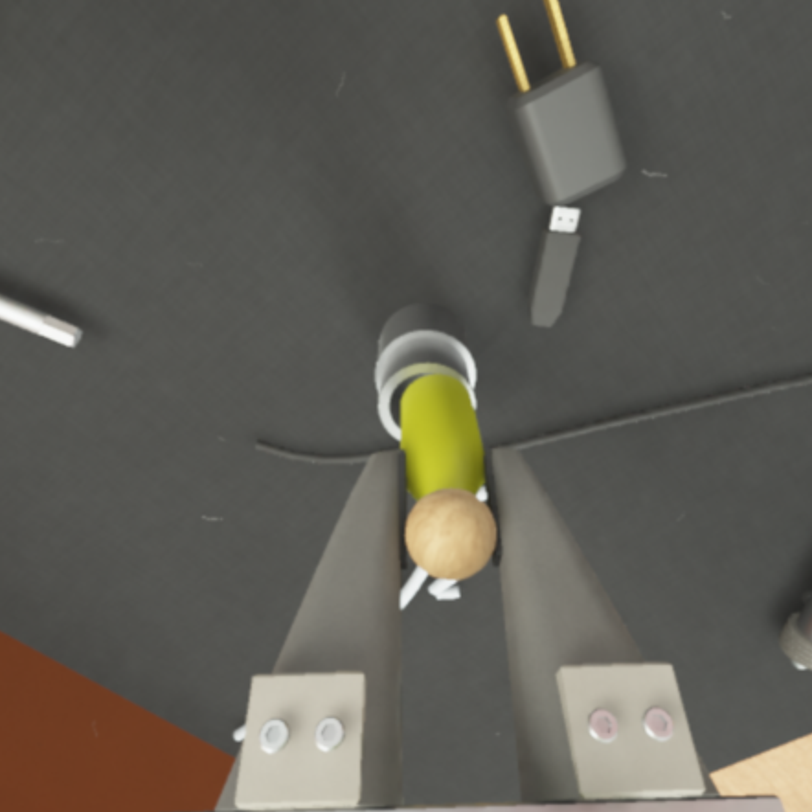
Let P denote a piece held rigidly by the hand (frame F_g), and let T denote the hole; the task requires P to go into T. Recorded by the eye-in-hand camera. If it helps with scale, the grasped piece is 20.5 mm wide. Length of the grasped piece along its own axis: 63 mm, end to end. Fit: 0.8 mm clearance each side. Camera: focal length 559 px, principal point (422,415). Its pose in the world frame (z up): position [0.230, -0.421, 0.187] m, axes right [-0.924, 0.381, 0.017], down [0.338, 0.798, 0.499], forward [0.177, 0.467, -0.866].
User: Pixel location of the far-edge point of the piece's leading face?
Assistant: (438,433)
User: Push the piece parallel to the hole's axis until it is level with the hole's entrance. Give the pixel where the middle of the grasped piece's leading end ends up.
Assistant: (436,404)
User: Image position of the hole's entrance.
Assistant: (426,407)
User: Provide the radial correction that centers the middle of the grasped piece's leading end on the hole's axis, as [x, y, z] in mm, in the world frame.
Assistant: [3.0, -0.3, 0.0]
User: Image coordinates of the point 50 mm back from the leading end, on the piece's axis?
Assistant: (449,520)
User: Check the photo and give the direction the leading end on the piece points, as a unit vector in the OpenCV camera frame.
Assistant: [-0.03, -0.50, 0.87]
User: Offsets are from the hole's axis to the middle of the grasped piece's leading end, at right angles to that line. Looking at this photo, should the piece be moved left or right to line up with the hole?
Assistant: It should be moved left.
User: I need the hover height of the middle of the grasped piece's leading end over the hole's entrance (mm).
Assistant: 0.6 mm
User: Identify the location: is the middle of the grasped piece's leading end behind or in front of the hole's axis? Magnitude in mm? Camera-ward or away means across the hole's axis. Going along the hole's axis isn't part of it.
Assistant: In front, 0.7 mm
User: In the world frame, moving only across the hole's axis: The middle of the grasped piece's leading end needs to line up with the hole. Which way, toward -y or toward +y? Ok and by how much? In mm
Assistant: -y, 0.3 mm
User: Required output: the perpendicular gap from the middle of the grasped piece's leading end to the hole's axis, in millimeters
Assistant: 3.0 mm
